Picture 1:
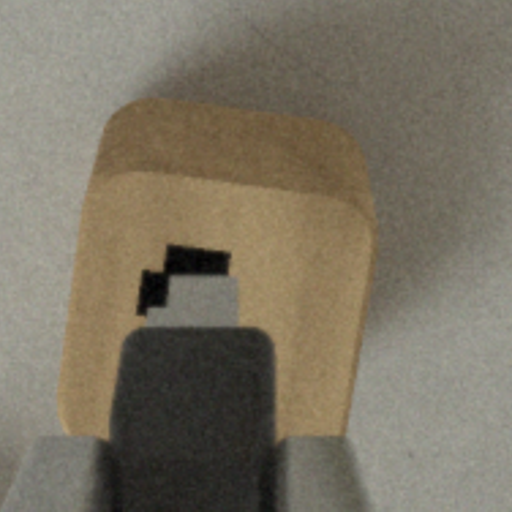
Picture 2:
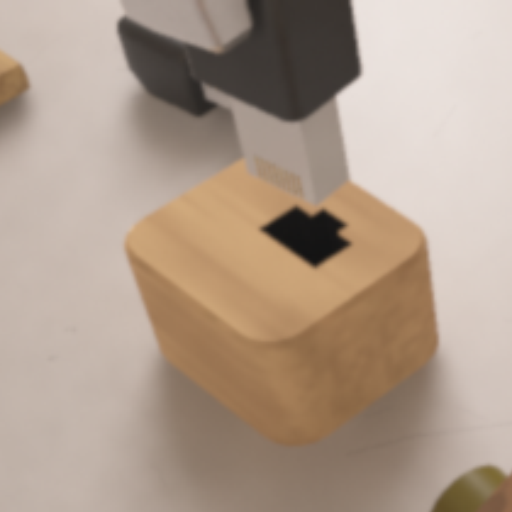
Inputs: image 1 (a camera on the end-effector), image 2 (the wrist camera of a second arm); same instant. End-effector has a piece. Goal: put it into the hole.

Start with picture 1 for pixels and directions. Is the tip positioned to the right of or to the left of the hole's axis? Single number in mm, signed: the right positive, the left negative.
2
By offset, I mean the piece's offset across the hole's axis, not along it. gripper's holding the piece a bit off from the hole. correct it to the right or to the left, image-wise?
to the left
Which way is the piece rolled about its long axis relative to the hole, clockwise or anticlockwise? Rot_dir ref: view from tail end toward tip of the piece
Anticlockwise
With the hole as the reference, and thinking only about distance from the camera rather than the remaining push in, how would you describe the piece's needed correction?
Further from the camera
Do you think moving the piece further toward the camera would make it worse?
Yes
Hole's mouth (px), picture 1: (191, 299)
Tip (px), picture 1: (204, 330)
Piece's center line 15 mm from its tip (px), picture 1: (199, 415)
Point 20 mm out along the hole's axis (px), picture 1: (182, 401)
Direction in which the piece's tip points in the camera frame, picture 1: [0.00, -0.20, 0.98]
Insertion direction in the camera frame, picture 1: [0.00, -0.20, 0.98]
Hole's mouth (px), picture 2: (305, 236)
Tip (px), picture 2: (299, 177)
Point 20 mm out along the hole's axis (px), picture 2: (279, 113)
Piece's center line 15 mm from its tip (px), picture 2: (278, 76)
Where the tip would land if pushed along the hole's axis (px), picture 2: (315, 253)
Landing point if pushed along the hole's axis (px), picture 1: (209, 270)
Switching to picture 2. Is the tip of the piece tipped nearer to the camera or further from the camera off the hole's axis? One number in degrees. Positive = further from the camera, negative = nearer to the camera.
0
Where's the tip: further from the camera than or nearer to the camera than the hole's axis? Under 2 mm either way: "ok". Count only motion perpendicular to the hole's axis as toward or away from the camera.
Nearer
